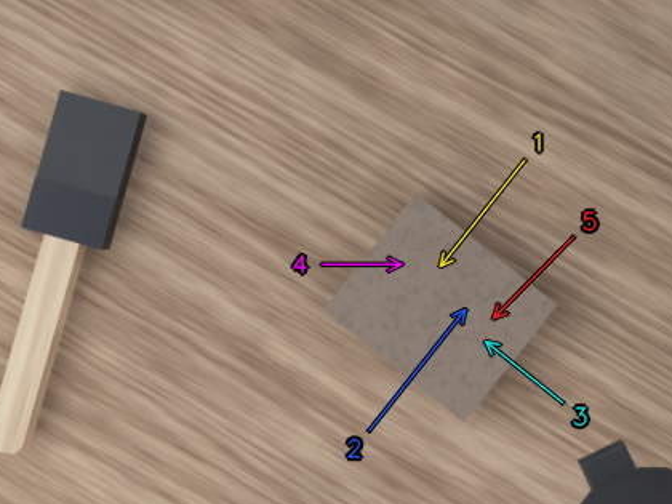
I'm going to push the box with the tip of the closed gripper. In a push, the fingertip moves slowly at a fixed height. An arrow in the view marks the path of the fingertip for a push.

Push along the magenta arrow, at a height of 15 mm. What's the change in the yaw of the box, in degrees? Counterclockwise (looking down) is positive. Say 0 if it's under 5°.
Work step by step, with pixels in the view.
The push goes from (322, 264) to (401, 264).
In the view, it goes mostly right.
The center of mass is at (439, 306).
The push's line passes above the center of mass.
Pushing right, above the center of mass, turns it clockwise.
Answer: -16
